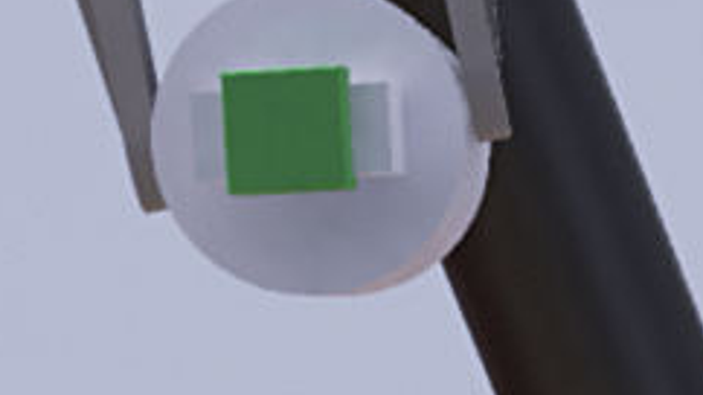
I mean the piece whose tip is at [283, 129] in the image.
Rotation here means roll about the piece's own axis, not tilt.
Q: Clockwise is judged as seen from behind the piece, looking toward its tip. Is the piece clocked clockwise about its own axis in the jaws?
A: no
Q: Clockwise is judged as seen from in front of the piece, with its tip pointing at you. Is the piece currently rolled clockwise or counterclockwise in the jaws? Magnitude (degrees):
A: clockwise, 9°
